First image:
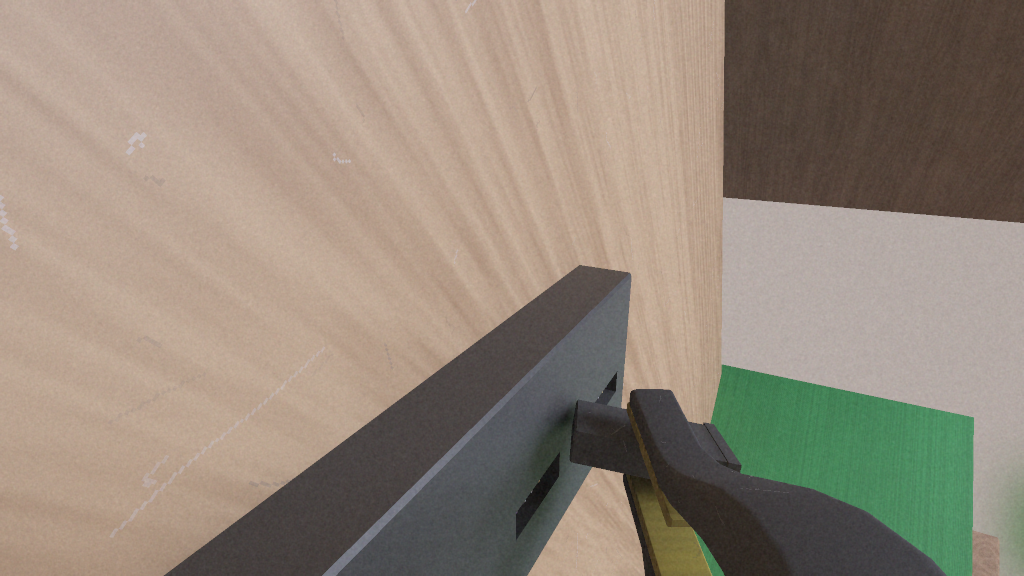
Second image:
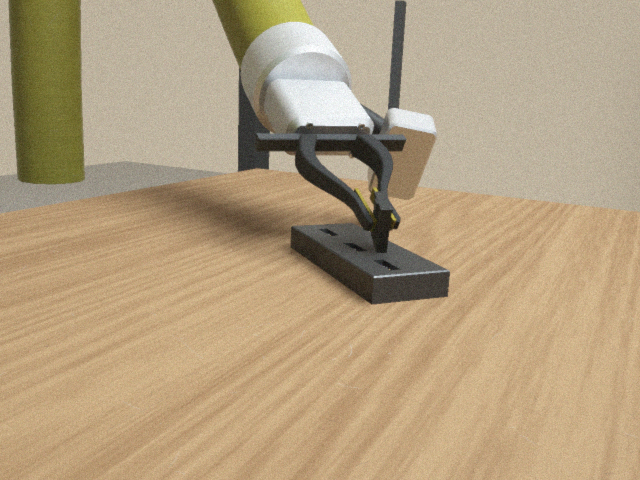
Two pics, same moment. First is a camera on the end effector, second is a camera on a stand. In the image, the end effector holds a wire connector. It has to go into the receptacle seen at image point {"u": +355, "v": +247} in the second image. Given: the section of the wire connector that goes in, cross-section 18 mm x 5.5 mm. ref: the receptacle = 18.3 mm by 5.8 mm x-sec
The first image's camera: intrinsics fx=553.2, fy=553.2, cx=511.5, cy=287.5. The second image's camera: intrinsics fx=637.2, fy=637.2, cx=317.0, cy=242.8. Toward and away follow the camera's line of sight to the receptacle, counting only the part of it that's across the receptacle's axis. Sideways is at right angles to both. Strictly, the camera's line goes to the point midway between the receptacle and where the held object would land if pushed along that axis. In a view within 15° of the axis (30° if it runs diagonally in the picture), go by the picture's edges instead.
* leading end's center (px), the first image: (573, 427)
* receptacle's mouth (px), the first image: (539, 493)
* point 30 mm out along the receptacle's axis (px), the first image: (713, 555)
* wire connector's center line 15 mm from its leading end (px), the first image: (656, 445)
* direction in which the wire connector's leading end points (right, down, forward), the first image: [-0.98, -0.18, 0.12]
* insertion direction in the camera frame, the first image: [-0.89, -0.16, 0.44]
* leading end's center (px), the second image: (378, 243)
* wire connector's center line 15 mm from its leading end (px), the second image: (381, 219)
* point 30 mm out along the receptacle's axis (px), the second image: (358, 192)
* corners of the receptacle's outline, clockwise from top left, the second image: (343, 243), (352, 242), (367, 250), (357, 251)
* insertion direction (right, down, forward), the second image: [-0.04, 0.97, 0.24]
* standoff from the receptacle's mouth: 3 mm
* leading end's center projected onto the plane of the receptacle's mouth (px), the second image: (378, 249)
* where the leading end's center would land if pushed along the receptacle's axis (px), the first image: (557, 423)

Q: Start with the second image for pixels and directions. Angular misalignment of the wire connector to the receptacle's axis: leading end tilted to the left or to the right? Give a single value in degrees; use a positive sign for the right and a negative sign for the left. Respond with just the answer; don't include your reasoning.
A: -2

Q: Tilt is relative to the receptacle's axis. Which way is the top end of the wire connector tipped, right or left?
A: It's tipped right.

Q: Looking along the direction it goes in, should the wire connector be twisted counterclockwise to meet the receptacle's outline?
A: Yes.

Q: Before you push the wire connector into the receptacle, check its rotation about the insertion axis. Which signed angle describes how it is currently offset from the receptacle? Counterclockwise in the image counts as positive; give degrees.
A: -16°

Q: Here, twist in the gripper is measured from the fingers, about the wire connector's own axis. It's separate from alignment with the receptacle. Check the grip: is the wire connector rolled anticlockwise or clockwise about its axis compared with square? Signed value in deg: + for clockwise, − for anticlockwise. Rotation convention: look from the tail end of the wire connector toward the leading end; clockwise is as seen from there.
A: +15

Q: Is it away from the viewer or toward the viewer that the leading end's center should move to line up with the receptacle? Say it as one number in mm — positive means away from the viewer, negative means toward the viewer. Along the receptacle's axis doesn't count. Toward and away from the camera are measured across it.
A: +2

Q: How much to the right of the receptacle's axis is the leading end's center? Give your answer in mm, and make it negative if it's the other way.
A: +13

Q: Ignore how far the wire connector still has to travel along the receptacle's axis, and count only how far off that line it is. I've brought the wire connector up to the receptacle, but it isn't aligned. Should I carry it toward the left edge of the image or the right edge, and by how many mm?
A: The left edge, 13 mm

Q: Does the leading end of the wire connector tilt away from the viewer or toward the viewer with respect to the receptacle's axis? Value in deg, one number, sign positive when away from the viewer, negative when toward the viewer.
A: +19

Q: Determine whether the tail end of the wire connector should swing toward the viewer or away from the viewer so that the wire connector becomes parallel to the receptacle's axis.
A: away
